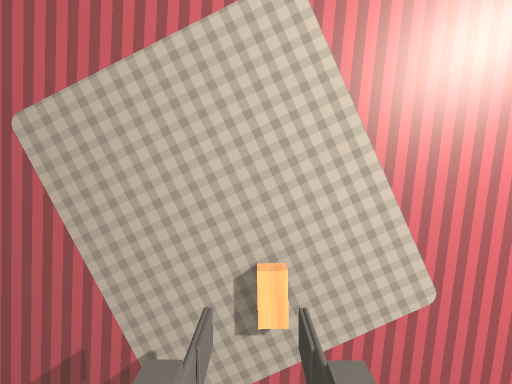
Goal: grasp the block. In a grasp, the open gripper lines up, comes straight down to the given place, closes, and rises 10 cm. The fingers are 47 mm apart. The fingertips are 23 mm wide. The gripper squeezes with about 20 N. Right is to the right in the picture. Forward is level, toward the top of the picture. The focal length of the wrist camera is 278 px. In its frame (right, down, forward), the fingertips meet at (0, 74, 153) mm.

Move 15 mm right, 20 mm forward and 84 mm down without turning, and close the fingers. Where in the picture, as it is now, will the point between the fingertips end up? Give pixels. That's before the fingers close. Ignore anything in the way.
(273, 248)

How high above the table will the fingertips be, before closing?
9 mm

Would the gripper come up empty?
Yes

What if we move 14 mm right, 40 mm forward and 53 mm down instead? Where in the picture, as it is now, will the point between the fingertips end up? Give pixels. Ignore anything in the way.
(275, 233)

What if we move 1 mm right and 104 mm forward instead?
(258, 135)

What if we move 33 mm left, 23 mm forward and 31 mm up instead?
(179, 316)

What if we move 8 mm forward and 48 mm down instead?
(256, 278)

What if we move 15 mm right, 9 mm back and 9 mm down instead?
(282, 332)

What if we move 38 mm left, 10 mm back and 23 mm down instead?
(195, 320)

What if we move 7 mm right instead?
(269, 327)

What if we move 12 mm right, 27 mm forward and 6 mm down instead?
(277, 275)
